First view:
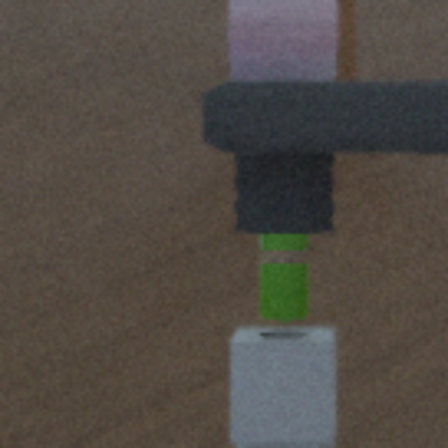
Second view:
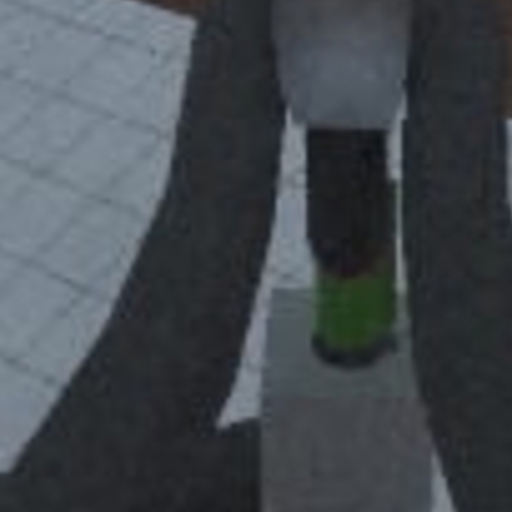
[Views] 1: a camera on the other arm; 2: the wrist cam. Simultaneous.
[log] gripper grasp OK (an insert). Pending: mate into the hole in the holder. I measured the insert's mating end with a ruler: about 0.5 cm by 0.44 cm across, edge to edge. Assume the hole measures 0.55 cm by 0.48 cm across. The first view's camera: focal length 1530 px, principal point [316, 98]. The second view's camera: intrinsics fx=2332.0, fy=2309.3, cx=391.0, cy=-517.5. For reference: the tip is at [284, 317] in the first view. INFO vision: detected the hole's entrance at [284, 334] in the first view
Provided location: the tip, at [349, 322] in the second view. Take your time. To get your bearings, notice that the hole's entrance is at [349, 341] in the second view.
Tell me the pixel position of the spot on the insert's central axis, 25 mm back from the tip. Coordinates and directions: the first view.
[284, 48]

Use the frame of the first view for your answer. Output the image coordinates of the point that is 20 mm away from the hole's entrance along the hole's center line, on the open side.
[284, 118]

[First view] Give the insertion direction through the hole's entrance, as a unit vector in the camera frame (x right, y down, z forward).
[0.00, 1.00, -0.02]

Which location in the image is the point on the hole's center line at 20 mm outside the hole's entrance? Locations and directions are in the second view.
[346, 84]

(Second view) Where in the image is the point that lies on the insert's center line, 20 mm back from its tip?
[346, 63]

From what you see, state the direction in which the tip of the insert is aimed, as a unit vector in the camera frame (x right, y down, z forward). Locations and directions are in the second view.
[0.00, 0.92, 0.40]

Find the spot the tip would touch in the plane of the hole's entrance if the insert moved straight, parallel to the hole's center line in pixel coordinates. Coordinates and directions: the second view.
[349, 341]

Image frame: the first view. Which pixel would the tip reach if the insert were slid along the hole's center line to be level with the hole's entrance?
[284, 334]

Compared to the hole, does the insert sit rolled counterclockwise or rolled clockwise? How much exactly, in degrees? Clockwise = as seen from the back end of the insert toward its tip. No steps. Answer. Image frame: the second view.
0°

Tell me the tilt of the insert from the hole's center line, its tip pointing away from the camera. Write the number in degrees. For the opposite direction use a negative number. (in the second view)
0
